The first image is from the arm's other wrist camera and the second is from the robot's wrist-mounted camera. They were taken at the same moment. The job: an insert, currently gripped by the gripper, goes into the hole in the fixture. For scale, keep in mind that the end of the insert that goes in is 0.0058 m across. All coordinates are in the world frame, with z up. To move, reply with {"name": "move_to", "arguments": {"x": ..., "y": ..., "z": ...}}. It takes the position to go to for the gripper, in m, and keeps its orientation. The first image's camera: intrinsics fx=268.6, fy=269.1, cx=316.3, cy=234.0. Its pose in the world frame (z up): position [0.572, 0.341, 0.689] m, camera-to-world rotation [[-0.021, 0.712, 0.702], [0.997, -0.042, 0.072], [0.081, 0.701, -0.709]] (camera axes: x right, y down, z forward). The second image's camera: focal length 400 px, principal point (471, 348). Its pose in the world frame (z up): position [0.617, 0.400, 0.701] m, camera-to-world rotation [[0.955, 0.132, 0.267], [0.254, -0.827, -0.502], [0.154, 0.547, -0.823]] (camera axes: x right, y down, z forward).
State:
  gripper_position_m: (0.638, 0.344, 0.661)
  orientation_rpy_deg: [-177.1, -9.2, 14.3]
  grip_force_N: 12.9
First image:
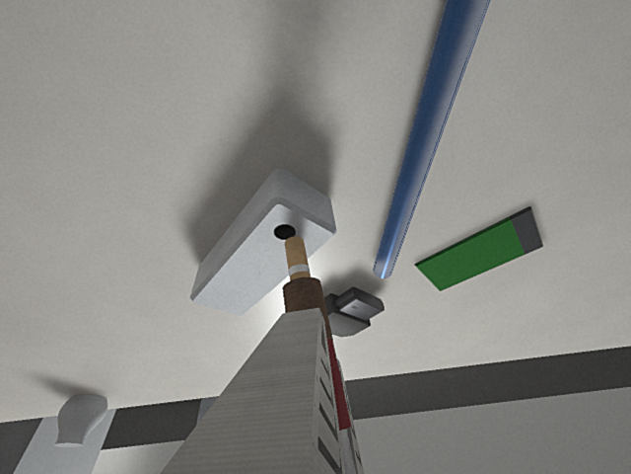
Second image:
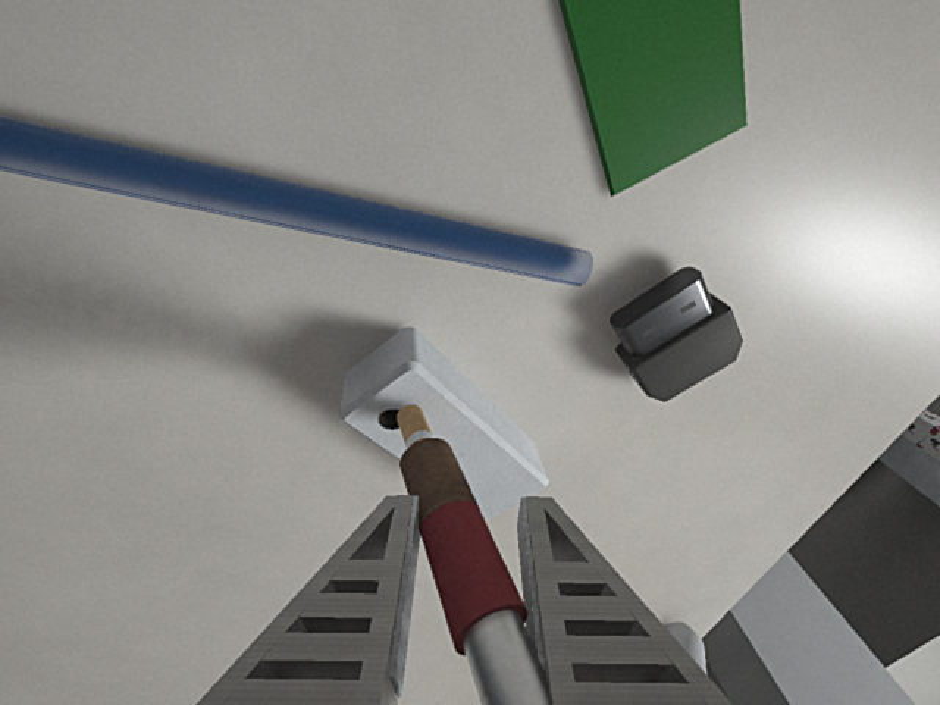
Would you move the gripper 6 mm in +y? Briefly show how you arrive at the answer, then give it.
Now at (0.638, 0.344, 0.661)
Move by (0.000, 0.006, 0.000)
x: 0.638 + 0.000 = 0.638
y: 0.344 + 0.006 = 0.350
z: 0.661 + 0.000 = 0.661
Answer: {"name": "move_to", "arguments": {"x": 0.638, "y": 0.350, "z": 0.661}}
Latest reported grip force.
12.9 N
